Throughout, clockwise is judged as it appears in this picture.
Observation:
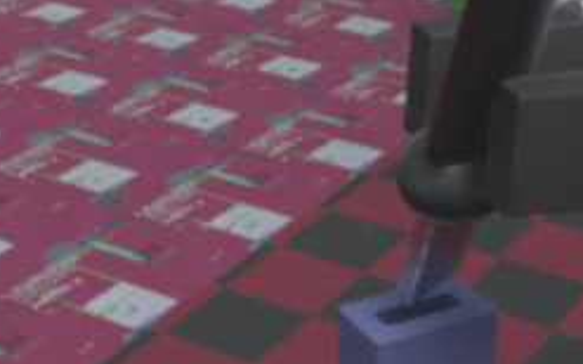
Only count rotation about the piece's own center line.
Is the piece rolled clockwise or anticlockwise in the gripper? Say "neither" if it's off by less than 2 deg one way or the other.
anticlockwise

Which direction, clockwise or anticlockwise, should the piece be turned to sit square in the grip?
clockwise
